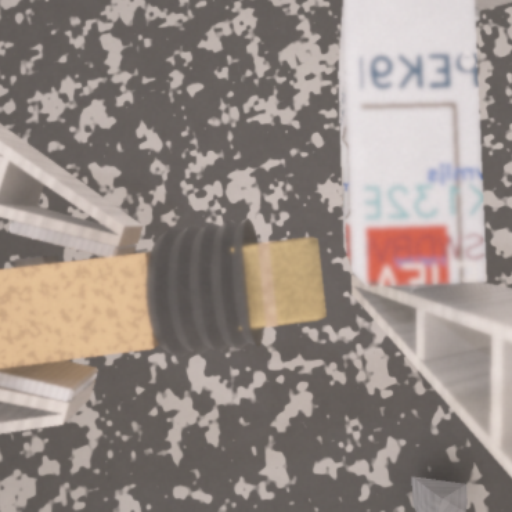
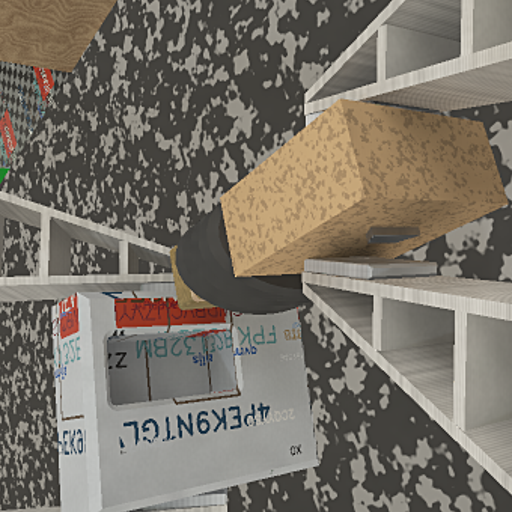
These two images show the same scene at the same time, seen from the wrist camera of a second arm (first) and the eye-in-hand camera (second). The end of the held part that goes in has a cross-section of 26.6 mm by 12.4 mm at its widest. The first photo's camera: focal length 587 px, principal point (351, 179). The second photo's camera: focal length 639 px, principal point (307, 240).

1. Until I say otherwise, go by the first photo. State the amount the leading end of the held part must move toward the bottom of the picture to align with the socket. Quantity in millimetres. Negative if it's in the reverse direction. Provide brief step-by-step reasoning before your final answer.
Tip at (320, 272), socket at (346, 174)
Gap along the axis ≈ 4.6 mm
Pushed straight in, it lands at (347, 271)
Its miss has a component of 96.4 px toward the bottom of the picture
Scale that way ≈ 6.13 px/mm
Offset = 96.4 / 6.13 = 15.7 mm
So: -15.7

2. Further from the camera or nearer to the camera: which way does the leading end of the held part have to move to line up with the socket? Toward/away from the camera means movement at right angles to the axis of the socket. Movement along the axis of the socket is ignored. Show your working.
The first photo: tip at (320, 272), socket at (346, 174)
The second photo: tip at (230, 278), socket at (177, 363)
Let g be the gap along the axis, d the offset away from the first photo's camera, and s the offset downward in the first photo
s ≈ 15.7 mm
In the first photo it looks 4.9 mm out along the axis: 1.0 g + 0.03 d = 4.9
In the second photo it looks 14.0 mm out along the axis: 0.46 g + 0.88 d + 0.1 s = 14.0
Solving: g = 4.5 mm, d = 11.7 mm
So: nearer

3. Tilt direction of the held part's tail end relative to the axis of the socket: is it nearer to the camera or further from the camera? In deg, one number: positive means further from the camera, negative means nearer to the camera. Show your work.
If it were straight, the held part would be seen about 91° from end-on
It's seen about 89° from end-on
Its tail end leans 91 - 89 = 2° nearer to the camera, so its tip points further from the camera
So: -2

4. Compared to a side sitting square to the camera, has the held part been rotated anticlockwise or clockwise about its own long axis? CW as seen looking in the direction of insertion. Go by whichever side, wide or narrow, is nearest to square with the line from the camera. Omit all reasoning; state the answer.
clockwise

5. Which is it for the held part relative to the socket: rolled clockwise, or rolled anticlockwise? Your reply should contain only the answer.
anticlockwise

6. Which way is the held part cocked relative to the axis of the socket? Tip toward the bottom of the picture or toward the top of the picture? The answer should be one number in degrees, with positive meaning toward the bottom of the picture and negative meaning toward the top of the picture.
-5

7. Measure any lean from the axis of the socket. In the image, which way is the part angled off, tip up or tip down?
Tip up

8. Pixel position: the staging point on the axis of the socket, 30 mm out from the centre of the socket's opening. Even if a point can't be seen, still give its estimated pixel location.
(149, 180)

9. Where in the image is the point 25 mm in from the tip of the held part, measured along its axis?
(173, 290)

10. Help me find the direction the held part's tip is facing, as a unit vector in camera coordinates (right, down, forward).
[0.99, -0.11, 0.08]

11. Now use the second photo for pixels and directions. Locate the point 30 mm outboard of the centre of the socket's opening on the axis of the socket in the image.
(264, 341)

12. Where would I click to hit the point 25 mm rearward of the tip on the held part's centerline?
(298, 236)

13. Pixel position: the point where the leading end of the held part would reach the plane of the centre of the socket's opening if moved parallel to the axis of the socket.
(219, 282)

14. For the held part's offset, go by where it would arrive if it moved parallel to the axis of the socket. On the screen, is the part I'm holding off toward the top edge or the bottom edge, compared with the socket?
top

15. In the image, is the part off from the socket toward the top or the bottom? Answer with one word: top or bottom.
top
